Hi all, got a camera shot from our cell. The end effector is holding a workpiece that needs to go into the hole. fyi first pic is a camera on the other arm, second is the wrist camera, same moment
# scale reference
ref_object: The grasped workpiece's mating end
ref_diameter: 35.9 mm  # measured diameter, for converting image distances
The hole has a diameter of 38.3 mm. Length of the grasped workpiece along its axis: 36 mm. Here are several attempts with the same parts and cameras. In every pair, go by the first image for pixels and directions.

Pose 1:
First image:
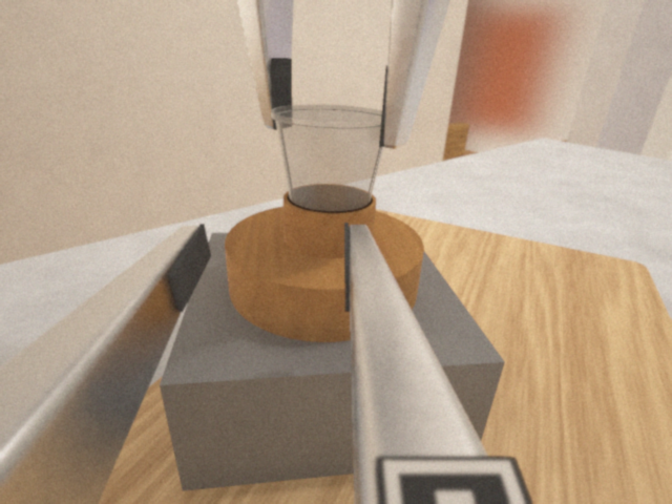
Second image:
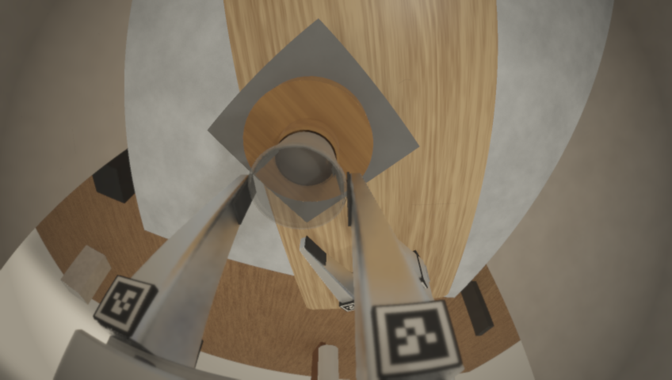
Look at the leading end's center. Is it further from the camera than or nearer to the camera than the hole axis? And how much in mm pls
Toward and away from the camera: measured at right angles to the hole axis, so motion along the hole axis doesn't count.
0.0 mm
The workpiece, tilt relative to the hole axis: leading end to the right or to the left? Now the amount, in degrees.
0°
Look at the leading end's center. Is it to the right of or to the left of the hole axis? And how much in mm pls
0.0 mm

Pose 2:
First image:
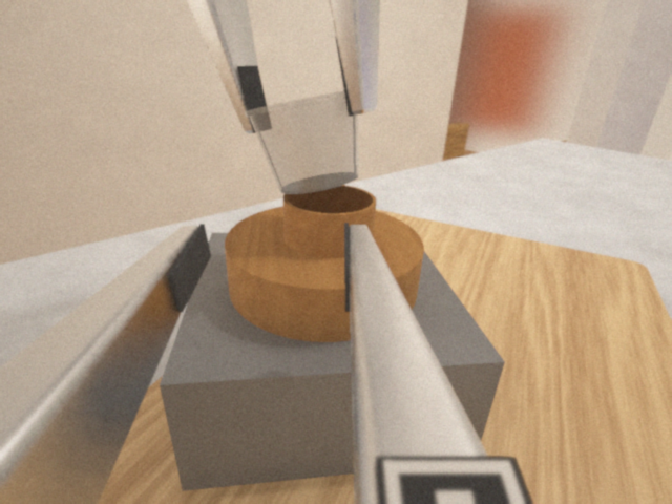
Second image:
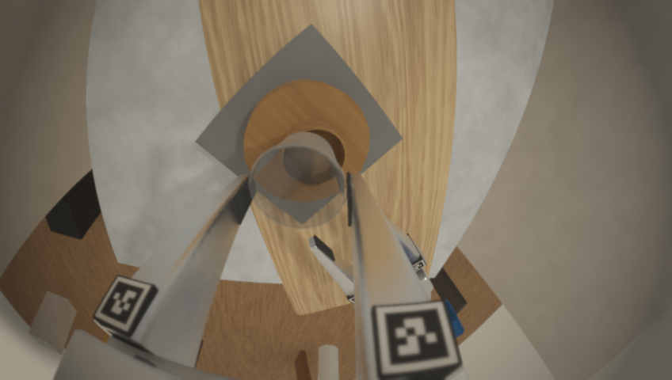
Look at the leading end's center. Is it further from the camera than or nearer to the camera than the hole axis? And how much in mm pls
Further, 5.6 mm
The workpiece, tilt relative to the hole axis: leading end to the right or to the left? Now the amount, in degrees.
Right, 13°
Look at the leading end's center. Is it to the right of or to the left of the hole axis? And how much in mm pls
Left, 5.0 mm

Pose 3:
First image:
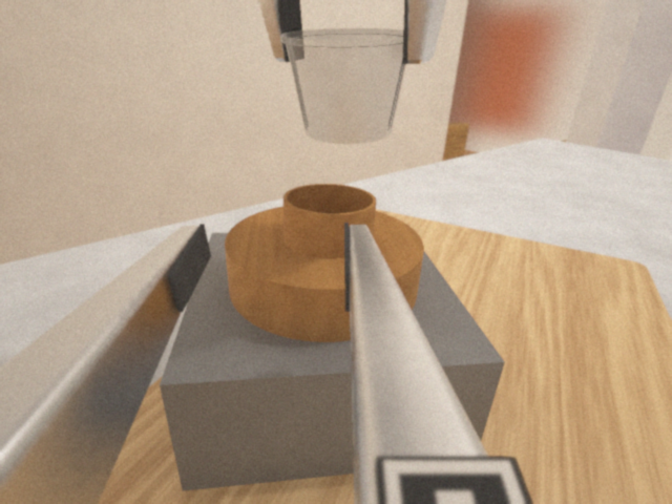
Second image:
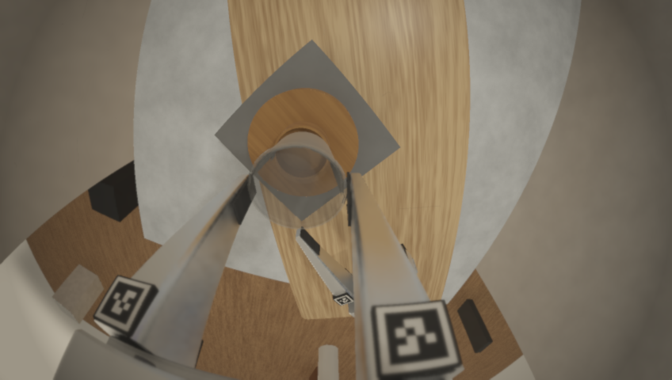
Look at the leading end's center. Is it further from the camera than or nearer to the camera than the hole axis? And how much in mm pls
Further, 2.4 mm
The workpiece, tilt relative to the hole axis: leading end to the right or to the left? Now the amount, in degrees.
Right, 3°
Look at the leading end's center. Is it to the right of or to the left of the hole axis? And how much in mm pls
Right, 6.5 mm

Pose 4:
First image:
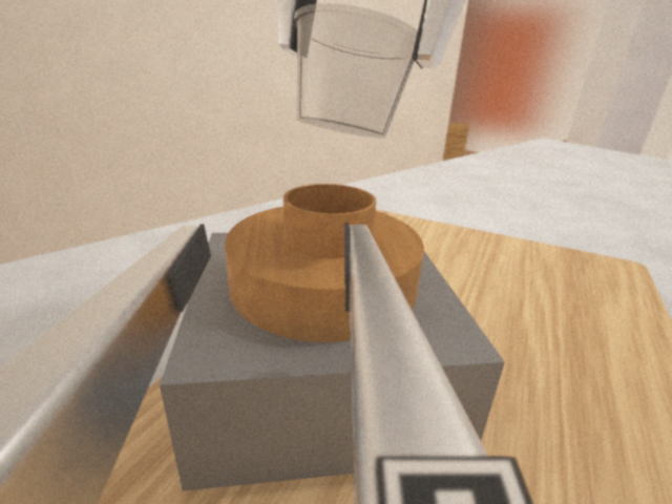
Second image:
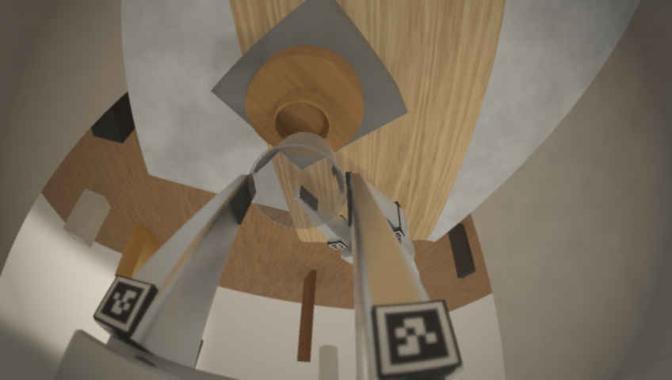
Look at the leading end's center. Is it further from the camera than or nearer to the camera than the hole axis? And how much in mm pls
Nearer, 6.0 mm
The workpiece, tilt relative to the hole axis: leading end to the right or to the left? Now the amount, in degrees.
Left, 9°
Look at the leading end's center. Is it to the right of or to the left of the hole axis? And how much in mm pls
Right, 3.5 mm
